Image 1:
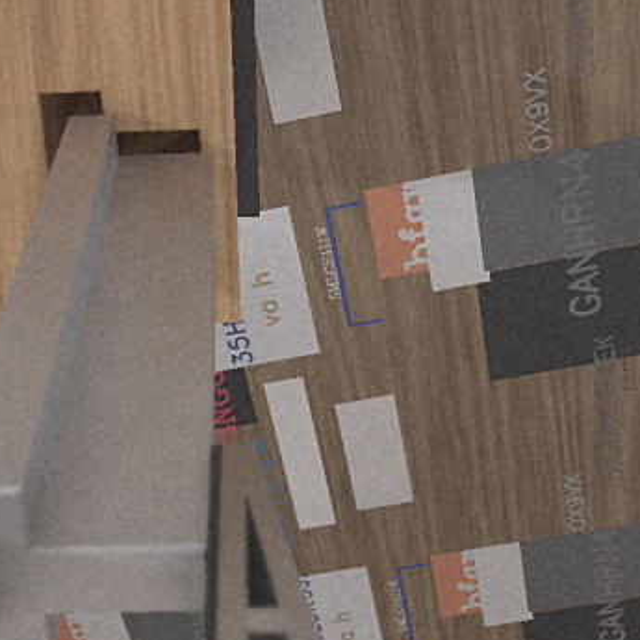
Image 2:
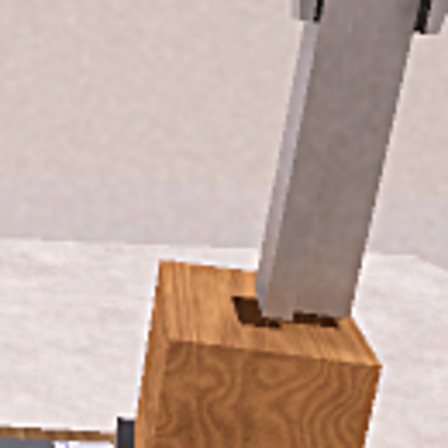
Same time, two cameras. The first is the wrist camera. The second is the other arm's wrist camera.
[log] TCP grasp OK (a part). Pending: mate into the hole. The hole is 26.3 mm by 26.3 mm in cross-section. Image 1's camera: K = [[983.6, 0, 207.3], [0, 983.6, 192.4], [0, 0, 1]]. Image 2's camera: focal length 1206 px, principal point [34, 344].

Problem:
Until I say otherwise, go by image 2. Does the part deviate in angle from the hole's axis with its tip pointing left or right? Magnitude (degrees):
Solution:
0°
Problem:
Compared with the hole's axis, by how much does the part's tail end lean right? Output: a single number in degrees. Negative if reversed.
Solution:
0
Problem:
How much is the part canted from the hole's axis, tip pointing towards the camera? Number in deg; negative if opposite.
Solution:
-2
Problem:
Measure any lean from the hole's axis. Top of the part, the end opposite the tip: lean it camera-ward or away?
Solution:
Away
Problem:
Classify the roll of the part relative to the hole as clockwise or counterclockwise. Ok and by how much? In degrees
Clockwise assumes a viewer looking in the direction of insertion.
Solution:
0°
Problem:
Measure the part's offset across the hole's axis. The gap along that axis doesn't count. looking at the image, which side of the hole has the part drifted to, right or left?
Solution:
right
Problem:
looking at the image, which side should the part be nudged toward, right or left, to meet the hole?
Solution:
left
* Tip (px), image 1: [146, 176]
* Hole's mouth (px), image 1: [124, 164]
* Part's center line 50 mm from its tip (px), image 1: [118, 355]
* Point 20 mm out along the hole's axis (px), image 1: [112, 216]
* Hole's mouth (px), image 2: [285, 315]
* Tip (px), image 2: [302, 309]
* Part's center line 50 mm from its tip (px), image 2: [341, 120]
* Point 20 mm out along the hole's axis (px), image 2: [299, 242]
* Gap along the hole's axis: 0.26 cm
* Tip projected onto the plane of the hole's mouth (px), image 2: [300, 318]
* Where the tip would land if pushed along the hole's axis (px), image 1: [147, 170]
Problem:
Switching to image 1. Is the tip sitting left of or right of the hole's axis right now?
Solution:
Right
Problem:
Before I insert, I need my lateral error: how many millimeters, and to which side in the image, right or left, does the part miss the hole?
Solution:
4.1 mm, right
